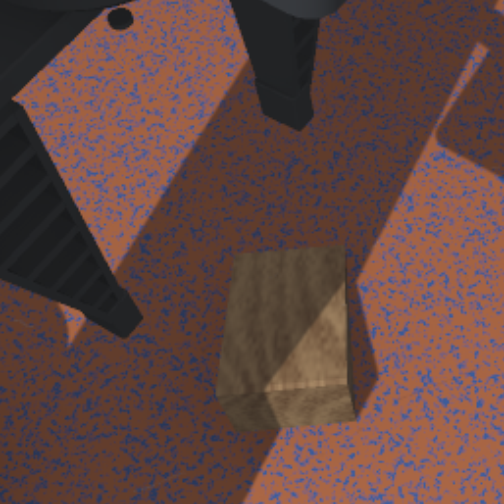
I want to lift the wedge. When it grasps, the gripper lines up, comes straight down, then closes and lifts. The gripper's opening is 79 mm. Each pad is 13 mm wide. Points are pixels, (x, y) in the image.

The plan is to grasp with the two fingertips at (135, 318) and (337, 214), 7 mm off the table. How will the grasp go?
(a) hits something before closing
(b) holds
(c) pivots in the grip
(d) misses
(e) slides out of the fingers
e
